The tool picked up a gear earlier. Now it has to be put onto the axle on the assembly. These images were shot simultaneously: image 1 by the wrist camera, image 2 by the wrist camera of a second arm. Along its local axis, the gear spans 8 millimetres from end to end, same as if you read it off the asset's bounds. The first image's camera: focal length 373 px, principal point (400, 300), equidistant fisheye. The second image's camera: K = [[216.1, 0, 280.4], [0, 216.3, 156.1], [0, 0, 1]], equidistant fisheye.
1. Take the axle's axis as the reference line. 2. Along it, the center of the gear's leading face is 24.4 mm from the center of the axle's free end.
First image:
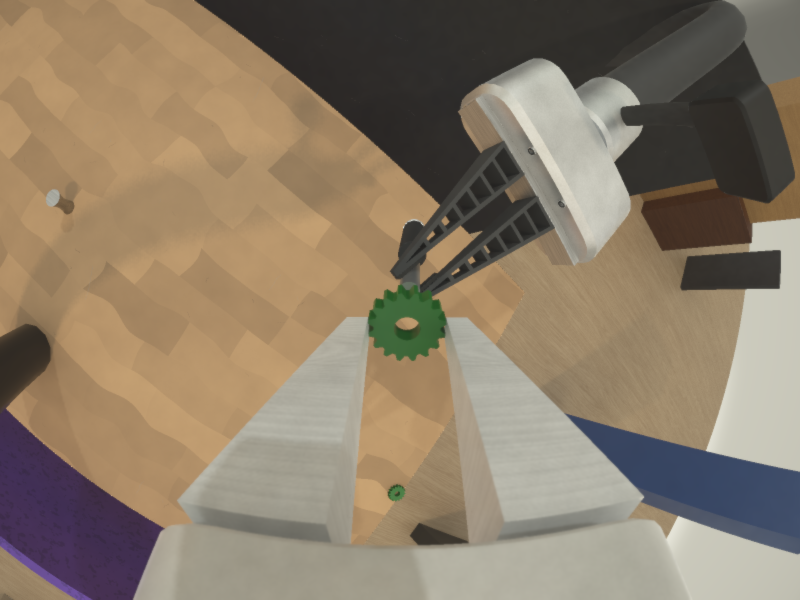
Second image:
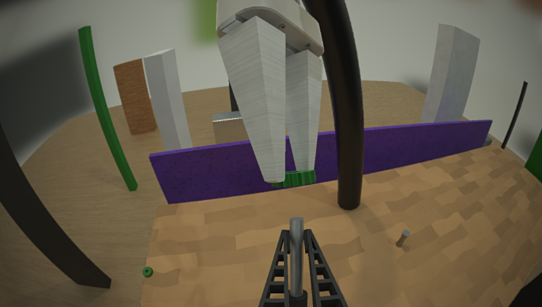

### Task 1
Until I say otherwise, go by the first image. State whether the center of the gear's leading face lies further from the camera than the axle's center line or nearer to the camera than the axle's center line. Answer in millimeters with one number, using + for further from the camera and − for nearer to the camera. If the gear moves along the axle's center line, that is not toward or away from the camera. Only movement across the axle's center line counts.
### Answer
2.0
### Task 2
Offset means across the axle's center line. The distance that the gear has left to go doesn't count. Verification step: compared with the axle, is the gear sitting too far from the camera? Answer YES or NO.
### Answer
YES
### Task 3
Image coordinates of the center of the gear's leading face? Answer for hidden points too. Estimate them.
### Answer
(406, 318)
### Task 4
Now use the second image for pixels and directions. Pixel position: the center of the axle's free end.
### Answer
(296, 218)
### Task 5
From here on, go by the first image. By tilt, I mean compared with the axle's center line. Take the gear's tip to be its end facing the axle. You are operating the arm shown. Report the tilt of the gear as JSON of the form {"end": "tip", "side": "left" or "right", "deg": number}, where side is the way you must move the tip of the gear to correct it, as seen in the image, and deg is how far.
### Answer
{"end": "tip", "side": "right", "deg": 3}
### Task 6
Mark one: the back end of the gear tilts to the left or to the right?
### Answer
right
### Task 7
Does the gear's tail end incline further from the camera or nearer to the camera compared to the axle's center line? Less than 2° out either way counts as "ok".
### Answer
further
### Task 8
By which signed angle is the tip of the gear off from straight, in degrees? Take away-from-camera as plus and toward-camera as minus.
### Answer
-4°
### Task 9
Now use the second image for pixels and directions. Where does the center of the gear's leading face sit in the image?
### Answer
(293, 183)
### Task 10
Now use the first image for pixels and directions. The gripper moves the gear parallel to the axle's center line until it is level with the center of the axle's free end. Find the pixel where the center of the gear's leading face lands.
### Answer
(408, 296)
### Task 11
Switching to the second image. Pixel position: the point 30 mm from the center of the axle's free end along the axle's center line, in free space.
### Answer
(296, 175)
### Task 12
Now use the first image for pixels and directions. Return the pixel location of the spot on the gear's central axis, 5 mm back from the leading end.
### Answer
(406, 325)
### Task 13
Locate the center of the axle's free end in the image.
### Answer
(409, 292)
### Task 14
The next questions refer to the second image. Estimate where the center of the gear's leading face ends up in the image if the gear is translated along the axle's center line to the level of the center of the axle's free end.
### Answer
(294, 218)
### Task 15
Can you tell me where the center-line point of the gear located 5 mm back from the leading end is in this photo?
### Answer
(293, 176)
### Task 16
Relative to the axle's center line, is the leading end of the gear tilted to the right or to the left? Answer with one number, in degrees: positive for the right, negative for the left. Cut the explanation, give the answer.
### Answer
5
